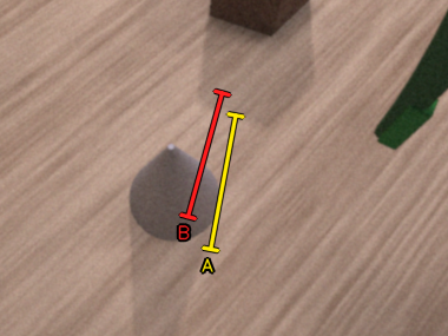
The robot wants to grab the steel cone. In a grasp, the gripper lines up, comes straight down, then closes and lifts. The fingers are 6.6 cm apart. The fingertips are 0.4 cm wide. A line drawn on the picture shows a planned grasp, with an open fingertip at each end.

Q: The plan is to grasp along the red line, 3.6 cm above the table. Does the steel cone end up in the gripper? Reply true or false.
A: false
